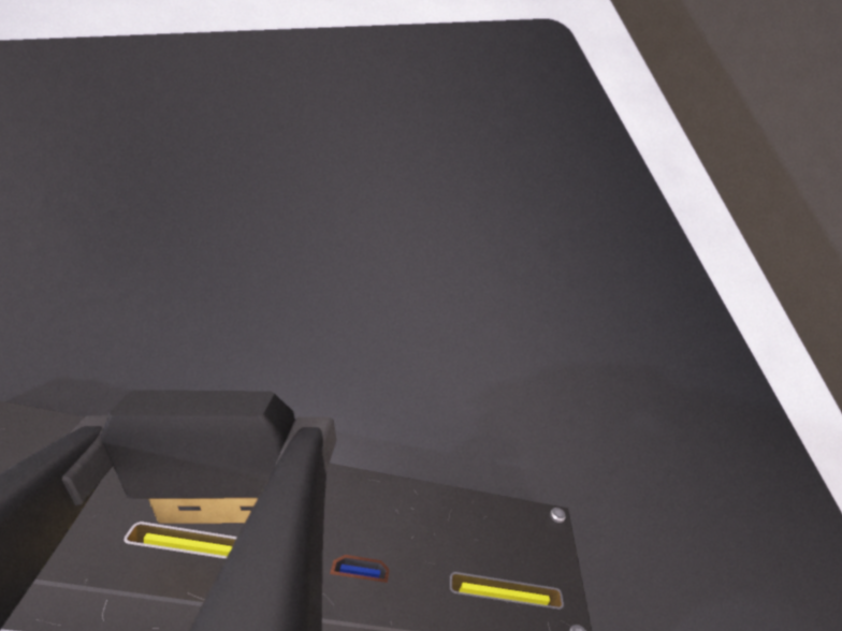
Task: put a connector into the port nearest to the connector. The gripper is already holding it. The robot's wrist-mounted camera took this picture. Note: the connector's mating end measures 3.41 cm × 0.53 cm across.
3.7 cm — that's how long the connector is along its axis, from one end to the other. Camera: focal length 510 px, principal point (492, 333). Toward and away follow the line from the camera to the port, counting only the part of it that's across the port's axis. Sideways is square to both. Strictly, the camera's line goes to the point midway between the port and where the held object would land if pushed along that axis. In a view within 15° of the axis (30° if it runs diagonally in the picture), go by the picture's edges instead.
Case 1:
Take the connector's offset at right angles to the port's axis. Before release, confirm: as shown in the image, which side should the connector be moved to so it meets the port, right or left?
Left
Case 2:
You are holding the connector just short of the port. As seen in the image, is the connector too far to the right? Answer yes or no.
Yes
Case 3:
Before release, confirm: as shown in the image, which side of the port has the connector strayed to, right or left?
Right
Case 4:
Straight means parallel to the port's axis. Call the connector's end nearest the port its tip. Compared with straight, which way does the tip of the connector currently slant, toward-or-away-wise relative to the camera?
Toward the camera
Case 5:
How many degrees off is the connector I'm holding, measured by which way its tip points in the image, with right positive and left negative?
13°
